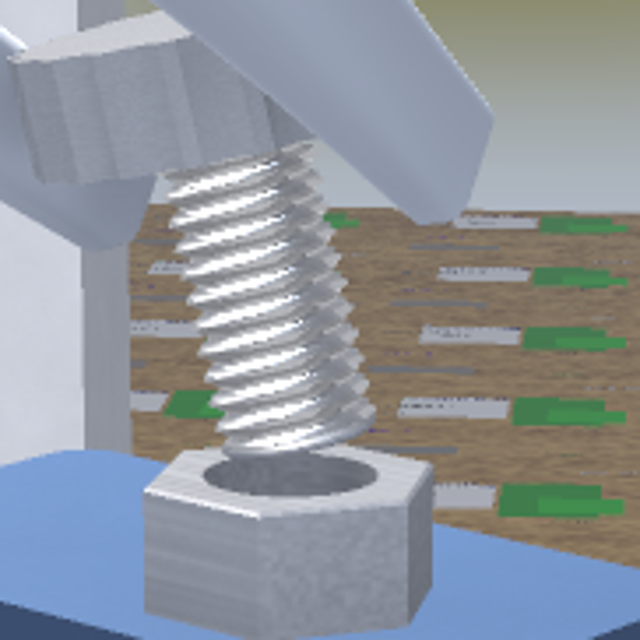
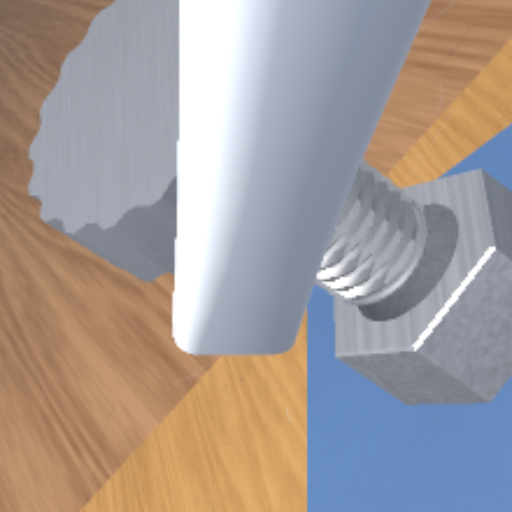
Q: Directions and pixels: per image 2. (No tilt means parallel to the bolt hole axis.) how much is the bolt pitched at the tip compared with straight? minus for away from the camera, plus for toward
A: -12°
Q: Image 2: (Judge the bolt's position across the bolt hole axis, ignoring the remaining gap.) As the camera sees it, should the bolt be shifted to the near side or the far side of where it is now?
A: the near side
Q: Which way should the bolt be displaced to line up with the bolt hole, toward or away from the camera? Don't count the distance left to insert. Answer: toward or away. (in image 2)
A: toward
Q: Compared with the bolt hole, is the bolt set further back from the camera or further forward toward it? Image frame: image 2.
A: Further back
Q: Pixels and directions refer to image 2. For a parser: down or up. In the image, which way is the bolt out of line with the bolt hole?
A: down
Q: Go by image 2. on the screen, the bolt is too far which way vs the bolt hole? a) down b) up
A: a
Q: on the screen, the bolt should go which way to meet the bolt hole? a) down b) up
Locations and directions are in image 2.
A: b
